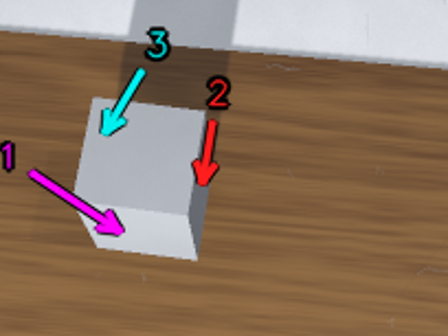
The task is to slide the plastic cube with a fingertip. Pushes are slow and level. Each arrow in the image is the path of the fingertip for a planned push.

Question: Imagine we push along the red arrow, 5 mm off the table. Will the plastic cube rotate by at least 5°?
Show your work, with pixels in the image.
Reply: The push goes from (212, 122) to (202, 181).
In the image, it goes mostly down.
The center of mass is at (148, 183). Projected to the push's height, it's at (154, 202).
The push's line passes right of the center of mass.
Pushing down, right of the center of mass, turns it clockwise.
Answer: Yes
